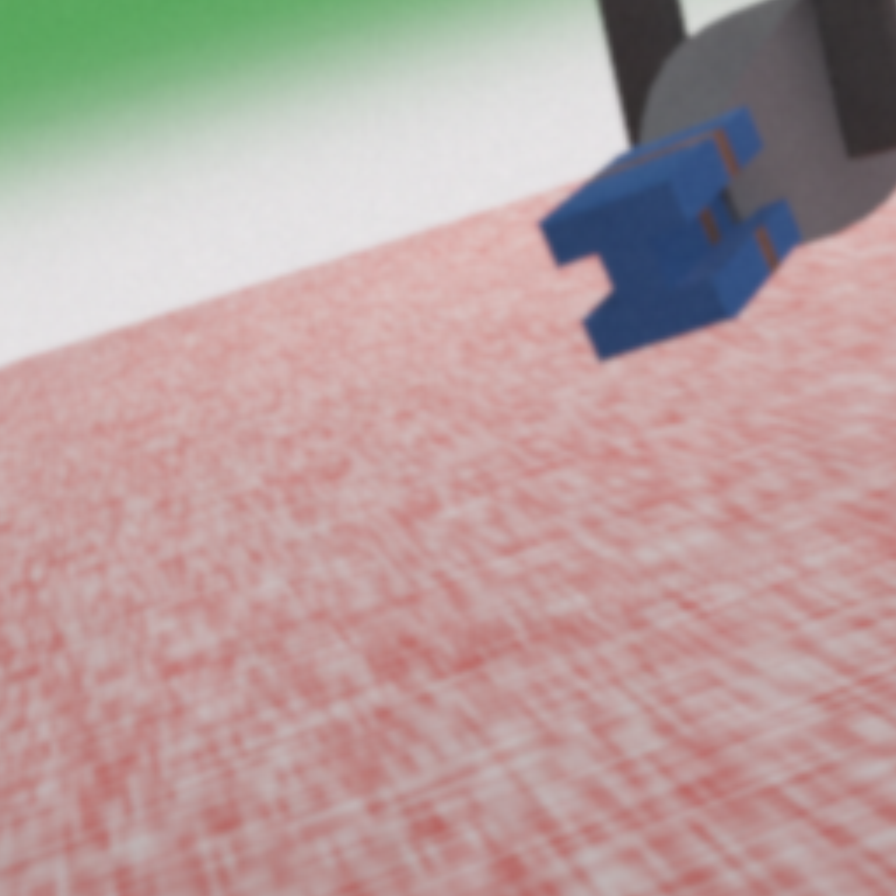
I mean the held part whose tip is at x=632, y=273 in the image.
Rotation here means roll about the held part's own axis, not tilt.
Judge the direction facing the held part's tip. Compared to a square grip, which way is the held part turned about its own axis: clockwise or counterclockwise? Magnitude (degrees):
Counterclockwise, 5 deg

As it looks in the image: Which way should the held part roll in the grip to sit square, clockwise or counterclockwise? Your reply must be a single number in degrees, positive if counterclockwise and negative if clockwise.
-5

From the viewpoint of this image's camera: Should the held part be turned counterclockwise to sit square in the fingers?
No

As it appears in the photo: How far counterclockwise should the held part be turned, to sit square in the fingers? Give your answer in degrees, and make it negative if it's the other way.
-5
